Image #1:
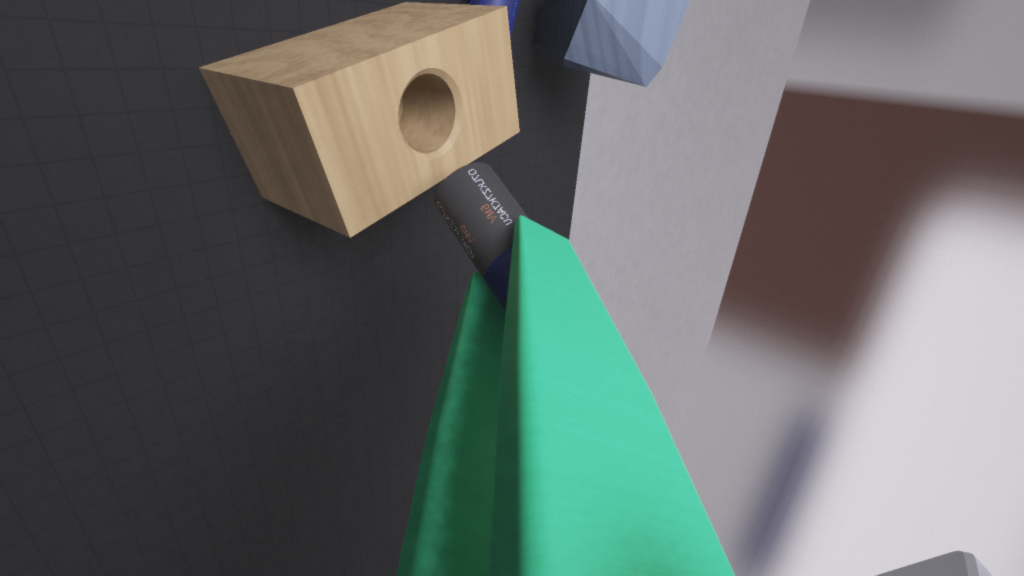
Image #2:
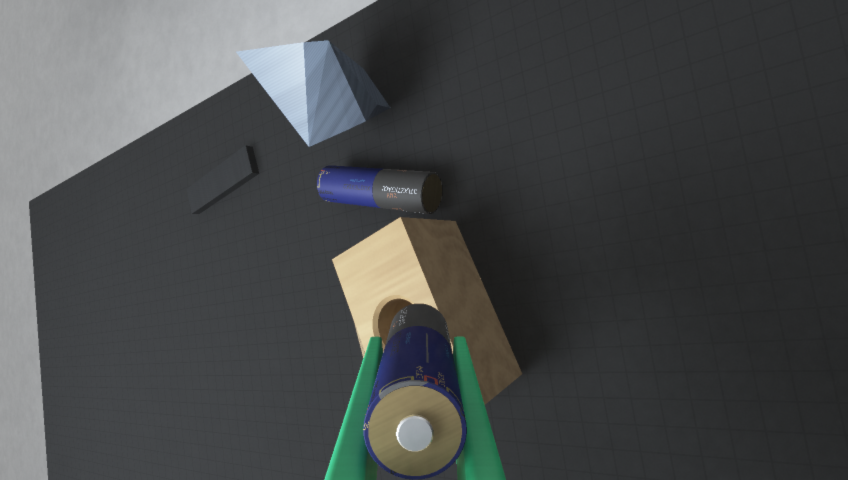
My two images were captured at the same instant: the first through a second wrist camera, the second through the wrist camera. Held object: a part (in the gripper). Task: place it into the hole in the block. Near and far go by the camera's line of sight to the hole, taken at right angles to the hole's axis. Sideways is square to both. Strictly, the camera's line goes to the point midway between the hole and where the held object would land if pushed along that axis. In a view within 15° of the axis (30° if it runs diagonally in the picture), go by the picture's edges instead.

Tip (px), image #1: [463, 187]
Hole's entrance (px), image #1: [432, 115]
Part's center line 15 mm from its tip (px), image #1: [488, 223]
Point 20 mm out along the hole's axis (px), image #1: [481, 125]
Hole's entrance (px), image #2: [397, 327]
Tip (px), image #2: [419, 331]
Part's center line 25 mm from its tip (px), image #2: [418, 355]
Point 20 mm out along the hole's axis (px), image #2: [367, 336]
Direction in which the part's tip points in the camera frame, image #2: [0.00, -0.08, 1.00]
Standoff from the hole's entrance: 13.8 mm
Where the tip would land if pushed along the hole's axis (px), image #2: [437, 324]
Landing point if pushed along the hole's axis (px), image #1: [432, 177]

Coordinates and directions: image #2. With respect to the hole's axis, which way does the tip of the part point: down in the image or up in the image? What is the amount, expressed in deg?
14.6 degrees up

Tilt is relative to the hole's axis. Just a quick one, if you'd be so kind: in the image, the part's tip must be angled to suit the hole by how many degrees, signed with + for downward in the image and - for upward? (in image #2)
+14.6°

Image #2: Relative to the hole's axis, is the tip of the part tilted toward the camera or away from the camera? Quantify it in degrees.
28.4 degrees away

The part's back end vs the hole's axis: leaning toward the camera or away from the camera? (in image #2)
Toward

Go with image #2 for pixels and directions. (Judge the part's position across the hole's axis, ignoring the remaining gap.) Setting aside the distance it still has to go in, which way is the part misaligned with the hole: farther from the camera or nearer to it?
Nearer

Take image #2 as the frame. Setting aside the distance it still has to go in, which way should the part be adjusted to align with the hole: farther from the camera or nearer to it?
Farther
